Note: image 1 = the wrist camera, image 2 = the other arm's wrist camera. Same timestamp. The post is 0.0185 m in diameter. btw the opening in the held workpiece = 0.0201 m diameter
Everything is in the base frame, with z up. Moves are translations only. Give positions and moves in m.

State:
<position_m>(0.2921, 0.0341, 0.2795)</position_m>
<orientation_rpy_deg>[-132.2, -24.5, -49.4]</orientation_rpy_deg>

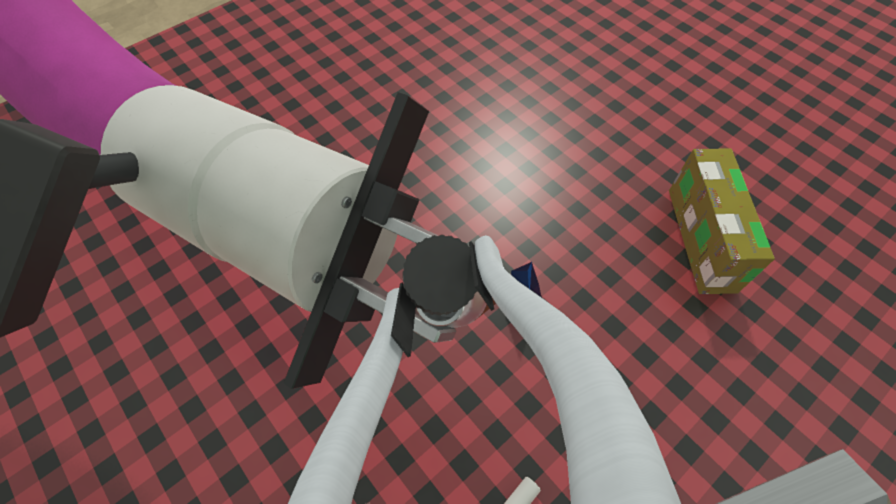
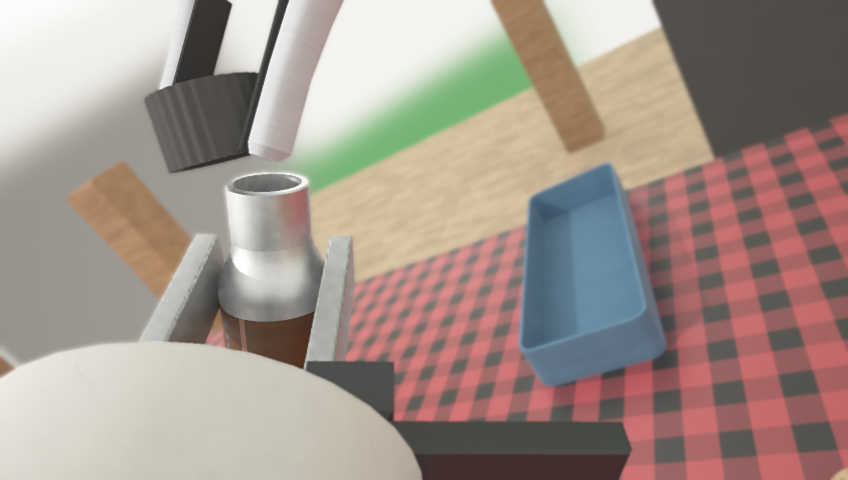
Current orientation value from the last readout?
[-132.2, -24.5, -49.4]
